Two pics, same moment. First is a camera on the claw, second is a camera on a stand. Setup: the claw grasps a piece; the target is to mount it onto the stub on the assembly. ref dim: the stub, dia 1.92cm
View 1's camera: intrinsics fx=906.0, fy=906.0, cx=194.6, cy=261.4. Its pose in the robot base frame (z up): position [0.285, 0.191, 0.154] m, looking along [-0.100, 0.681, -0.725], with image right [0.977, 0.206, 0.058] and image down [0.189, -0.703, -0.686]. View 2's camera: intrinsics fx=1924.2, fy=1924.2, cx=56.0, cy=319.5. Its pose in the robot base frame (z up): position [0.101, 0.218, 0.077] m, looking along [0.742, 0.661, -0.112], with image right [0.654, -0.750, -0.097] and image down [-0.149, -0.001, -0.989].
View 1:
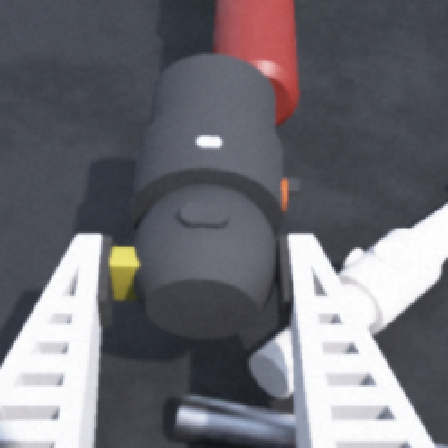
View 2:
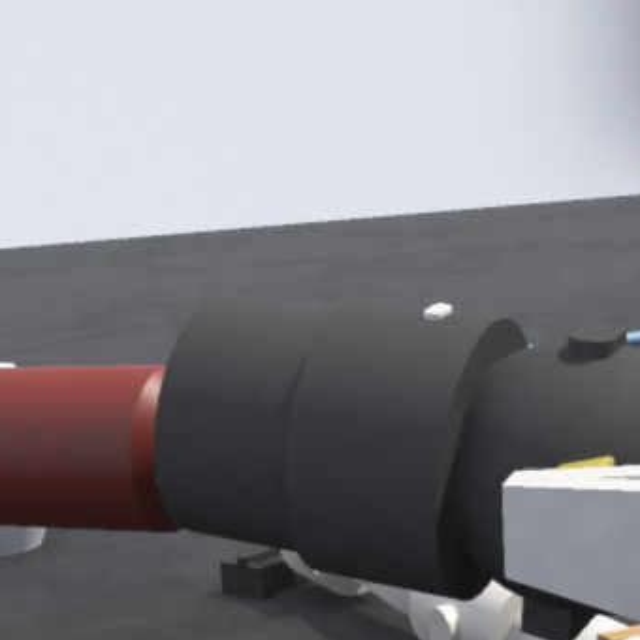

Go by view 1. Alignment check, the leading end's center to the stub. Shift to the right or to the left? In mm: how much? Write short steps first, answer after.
Leading end at (214, 99), stub at (254, 102)
Gap along the axis ≈ 8.0 mm
Pushed straight on, it lands at (215, 77)
Its miss has a component of 39.9 px to the left
Scale that way ≈ 4.66 px/mm
Offset = 39.9 / 4.66 = 8.6 mm
=> 8.6 mm right
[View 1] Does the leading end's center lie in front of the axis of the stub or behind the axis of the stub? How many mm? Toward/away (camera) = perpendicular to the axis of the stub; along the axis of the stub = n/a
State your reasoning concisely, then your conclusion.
View 1: leading end at (214, 99), stub at (254, 102)
View 2: leading end at (209, 414), stub at (187, 449)
Let g be the gap along the axis, d the offset away from view 1's camera, and s the offset to the right in view 1
s ≈ -8.6 mm
In view 1 it looks -0.7 mm out along the axis: 0.59 g + 0.8 d + 0.03 s = -0.7
In view 2 it looks 2.3 mm out along the axis: 0.88 g + 0.13 d + 0.46 s = 2.3
Solving: g = 8.1 mm, d = -6.5 mm
=> 6.5 mm in front
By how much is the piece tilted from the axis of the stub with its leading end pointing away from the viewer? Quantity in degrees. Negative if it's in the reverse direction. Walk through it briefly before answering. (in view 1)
If it were straight, the piece would be seen about 36° from end-on
It's seen about 45° from end-on
Its rear end leans 45 - 36 = 9° away from the viewer, so its leading end points toward the viewer
=> -9
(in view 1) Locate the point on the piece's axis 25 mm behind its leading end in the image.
(208, 193)
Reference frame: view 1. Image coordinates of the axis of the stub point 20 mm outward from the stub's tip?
(254, 162)
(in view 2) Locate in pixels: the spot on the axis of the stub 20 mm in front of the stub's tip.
(350, 451)
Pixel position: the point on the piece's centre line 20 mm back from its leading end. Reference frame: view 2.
(383, 442)
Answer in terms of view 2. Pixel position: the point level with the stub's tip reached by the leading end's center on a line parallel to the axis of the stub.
(144, 413)
